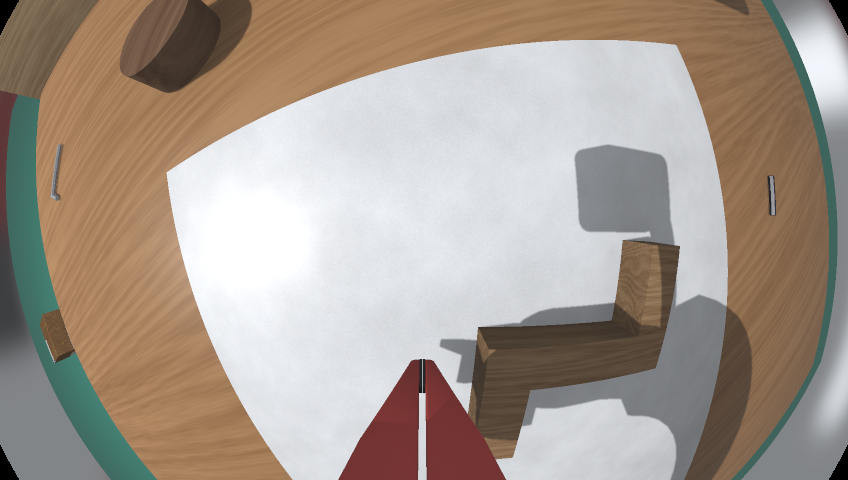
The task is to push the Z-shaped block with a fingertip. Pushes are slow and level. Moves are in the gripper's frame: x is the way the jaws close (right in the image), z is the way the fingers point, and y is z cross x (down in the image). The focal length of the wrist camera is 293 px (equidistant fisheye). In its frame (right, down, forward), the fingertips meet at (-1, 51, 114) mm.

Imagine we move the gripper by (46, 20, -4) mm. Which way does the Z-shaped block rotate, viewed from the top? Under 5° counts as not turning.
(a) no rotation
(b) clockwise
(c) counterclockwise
c

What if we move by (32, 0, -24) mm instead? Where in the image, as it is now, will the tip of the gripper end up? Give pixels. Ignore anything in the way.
(511, 399)

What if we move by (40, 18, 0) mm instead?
(509, 388)

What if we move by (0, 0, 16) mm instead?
(422, 340)

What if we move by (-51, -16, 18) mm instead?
(312, 305)
